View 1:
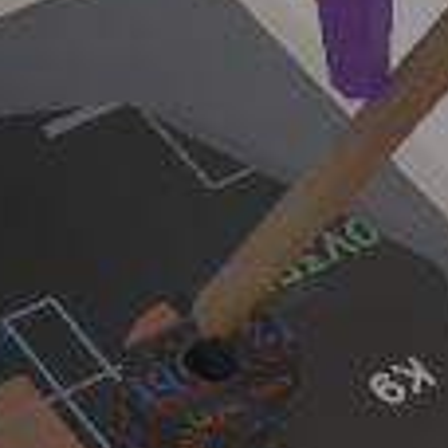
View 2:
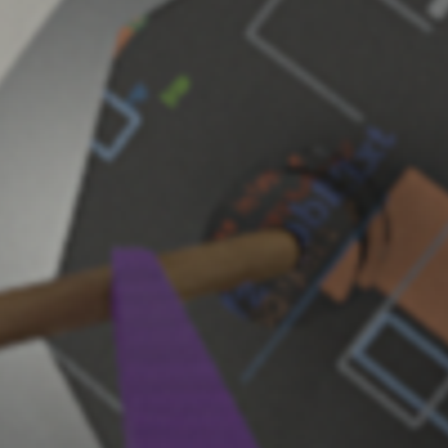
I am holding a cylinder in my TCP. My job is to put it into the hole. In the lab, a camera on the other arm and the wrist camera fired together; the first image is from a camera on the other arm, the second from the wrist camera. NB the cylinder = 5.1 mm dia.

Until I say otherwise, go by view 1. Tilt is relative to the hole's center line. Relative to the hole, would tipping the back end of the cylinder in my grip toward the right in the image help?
No

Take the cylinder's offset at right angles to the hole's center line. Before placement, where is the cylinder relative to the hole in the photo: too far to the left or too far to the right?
It's too far to the left.

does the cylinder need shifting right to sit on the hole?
yes
